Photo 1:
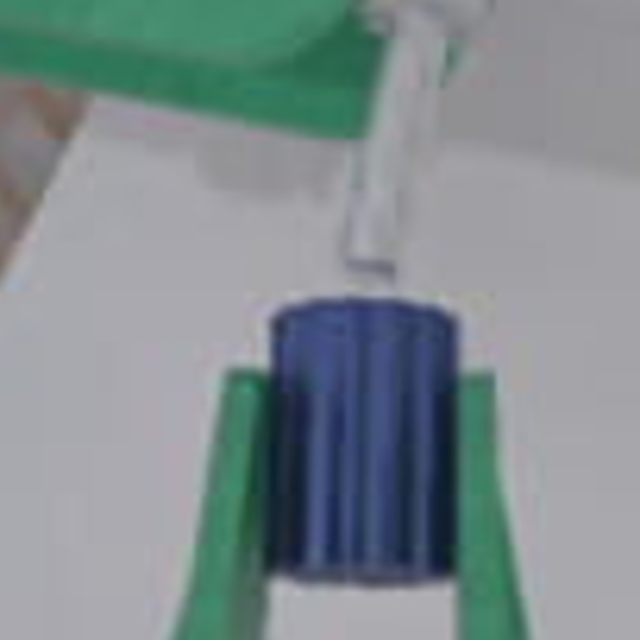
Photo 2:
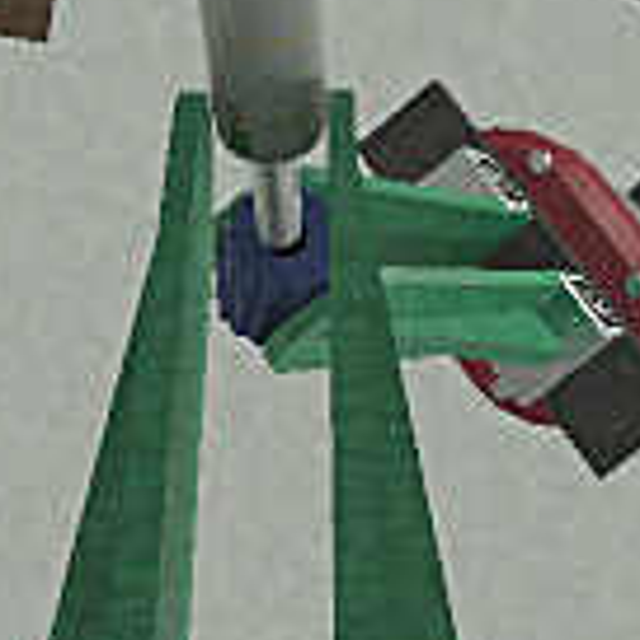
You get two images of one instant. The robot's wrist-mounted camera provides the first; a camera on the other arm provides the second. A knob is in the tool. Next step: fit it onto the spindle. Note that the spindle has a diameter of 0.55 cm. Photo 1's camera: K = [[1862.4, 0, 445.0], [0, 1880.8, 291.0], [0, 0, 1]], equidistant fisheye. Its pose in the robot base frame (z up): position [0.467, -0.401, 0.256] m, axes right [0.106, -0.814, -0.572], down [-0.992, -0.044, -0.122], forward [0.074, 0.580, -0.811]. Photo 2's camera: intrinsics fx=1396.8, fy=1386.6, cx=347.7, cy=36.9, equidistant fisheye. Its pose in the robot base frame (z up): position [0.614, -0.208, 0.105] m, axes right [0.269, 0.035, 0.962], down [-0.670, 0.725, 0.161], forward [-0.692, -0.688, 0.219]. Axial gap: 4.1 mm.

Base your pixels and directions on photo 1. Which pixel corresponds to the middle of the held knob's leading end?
(366, 321)

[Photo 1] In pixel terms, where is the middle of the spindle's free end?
(368, 278)

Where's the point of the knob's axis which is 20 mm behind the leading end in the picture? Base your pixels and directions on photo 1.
(360, 573)

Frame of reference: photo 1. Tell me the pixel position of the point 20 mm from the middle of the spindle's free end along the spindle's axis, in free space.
(321, 517)

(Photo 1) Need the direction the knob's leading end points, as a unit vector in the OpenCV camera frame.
[0.01, -0.96, 0.27]

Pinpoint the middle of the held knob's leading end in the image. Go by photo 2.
(286, 236)

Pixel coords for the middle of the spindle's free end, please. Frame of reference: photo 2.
(279, 229)

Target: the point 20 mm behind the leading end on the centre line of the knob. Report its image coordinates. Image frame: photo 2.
(268, 295)

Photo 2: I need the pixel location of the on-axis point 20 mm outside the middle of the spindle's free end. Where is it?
(284, 301)

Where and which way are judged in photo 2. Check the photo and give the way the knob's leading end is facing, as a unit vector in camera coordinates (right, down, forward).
[0.16, -0.53, -0.83]

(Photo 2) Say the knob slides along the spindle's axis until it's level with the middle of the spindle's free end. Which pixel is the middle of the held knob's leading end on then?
(285, 220)

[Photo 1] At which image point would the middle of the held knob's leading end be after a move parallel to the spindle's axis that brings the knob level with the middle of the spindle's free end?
(375, 273)

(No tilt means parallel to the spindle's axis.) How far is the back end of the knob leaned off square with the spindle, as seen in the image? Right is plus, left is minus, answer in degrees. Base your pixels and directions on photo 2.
-9°

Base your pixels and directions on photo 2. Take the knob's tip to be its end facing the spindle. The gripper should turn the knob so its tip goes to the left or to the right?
So the tip goes to the left.

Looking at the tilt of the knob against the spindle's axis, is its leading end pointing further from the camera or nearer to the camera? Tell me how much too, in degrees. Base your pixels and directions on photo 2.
nearer, 5 degrees

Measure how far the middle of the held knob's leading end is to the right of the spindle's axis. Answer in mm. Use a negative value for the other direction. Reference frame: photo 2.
0.8

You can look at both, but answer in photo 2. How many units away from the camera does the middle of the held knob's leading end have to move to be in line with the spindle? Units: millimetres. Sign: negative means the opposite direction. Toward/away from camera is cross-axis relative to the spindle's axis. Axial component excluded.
-1.2

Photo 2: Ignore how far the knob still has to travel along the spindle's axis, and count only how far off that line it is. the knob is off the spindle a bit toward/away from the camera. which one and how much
away, 1.2 mm
